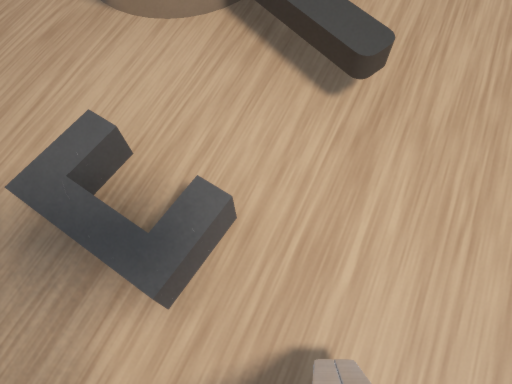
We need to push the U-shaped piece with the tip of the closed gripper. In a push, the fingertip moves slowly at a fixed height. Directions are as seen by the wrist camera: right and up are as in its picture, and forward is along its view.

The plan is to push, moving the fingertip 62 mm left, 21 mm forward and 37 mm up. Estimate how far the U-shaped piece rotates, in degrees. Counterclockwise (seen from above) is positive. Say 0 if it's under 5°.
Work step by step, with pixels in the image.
The push goes from (333, 367) to (168, 248).
In the image, it goes mostly left.
The center of mass is at (118, 212).
The push's line passes through the center of mass.
Pushing left, through the center of mass, slides it with almost no turn.
Answer: 0

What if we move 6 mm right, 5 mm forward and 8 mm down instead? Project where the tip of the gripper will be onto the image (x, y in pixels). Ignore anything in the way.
(348, 383)

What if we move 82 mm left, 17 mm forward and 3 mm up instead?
(113, 338)

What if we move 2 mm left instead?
(328, 367)

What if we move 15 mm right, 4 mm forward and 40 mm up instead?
(373, 250)

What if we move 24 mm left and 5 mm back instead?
(264, 374)
